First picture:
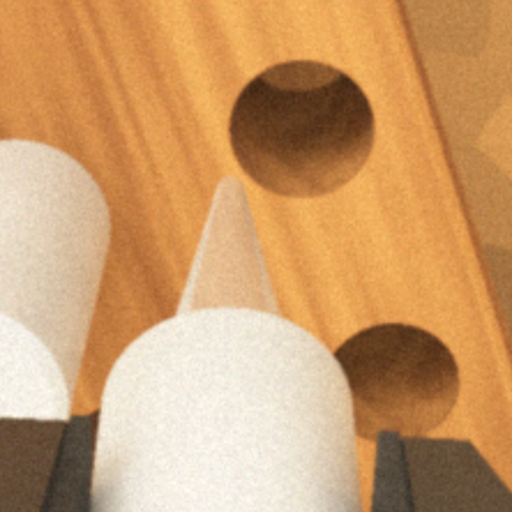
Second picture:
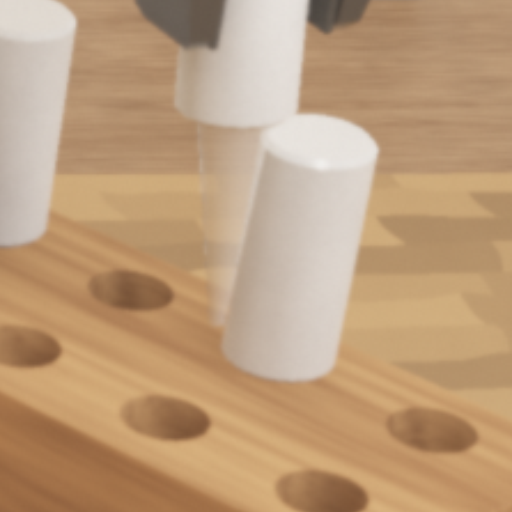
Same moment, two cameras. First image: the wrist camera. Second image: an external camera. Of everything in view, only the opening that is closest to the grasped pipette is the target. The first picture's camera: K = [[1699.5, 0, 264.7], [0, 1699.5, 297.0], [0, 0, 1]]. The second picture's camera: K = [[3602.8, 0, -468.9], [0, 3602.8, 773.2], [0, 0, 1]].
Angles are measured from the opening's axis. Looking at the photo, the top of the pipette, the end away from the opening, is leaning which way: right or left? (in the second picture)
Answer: left
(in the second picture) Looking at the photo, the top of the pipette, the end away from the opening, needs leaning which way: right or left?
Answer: right
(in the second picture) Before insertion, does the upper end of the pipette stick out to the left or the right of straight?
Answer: left
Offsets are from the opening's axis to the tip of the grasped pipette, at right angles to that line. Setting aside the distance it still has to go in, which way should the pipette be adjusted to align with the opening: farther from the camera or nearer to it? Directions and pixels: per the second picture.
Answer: Nearer
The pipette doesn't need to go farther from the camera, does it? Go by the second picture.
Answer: No, it doesn't.
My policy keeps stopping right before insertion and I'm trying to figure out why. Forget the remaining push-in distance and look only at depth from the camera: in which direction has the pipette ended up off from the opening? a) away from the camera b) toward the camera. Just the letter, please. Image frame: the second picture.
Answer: a
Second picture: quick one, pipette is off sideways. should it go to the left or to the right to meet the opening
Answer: to the left
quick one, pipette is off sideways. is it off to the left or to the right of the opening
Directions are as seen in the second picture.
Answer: to the right
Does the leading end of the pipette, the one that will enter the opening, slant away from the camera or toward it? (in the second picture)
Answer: toward
